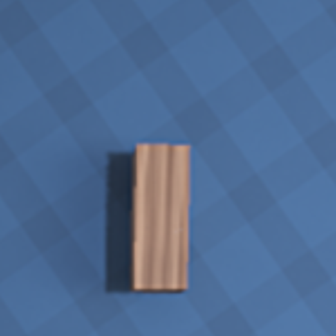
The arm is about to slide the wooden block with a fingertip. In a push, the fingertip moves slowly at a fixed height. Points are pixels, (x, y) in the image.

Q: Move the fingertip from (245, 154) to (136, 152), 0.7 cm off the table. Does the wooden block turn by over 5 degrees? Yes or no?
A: Yes
